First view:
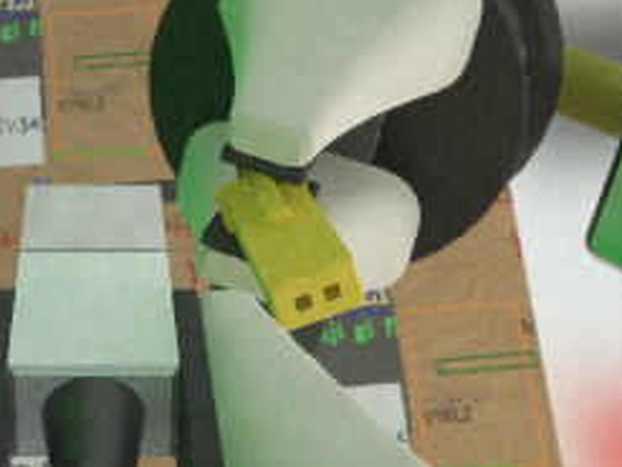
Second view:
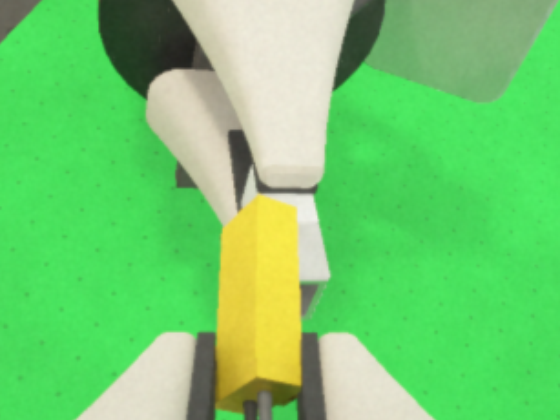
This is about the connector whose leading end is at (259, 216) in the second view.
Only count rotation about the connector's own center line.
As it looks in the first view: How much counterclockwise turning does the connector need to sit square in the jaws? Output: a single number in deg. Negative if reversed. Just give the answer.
-29
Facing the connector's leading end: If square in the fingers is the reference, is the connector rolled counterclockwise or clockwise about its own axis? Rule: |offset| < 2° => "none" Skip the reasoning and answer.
Counterclockwise
